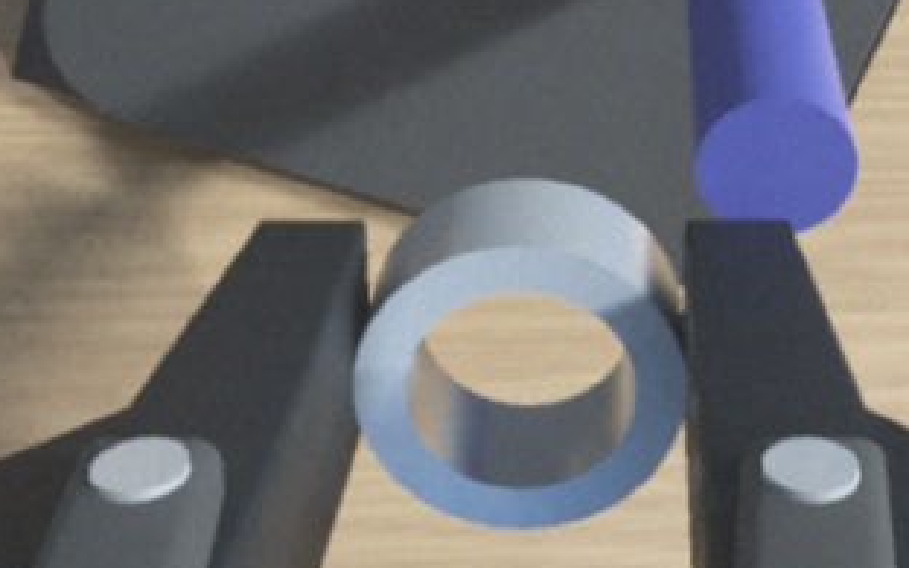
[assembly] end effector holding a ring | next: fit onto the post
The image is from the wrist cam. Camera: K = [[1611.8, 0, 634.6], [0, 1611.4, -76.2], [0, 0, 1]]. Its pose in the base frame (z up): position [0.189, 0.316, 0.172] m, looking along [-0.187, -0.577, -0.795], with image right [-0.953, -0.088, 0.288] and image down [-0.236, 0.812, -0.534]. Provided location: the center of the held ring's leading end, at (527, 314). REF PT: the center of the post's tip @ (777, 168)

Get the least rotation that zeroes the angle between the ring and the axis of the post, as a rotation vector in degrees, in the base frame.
[-4, 0, 0]

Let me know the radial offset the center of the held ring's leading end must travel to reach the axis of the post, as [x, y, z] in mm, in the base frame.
[-13.1, -7.4, 14.2]

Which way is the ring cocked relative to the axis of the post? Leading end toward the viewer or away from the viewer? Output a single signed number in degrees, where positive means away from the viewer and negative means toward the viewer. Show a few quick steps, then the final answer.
Leading end at (527, 314)
10 mm back along its center line: (519, 400)
If it were straight, that would be at (516, 409)
The difference has a component of 8.8 px toward the viewer
At about 12.43 px/mm, that's 8.8 / 12.43 = 0.7 mm
Its back end leans asin(0.7 / 10) = 4° that way, so its leading end points away from the viewer
Final answer: +4

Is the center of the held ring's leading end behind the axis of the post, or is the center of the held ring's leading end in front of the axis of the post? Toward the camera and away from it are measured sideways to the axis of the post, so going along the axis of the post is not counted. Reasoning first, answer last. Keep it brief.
Leading end at (527, 314), post at (777, 168)
Gap along the axis ≈ 0.9 mm
Pushed straight on, it lands at (528, 305)
Its miss has a component of 136.4 px away from the viewer
Scale that way ≈ 12.12 px/mm
Offset = 136.4 / 12.12 = 11.3 mm
Final answer: Behind

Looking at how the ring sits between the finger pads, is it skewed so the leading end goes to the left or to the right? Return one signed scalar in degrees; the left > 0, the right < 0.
+1

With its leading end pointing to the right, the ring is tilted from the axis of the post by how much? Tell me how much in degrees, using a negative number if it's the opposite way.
-1

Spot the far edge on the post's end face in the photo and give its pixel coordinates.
(775, 236)

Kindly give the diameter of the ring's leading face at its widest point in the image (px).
307

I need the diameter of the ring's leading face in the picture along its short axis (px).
264

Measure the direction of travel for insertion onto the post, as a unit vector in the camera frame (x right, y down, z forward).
[0.00, -0.39, 0.92]

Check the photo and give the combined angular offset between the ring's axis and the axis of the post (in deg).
4
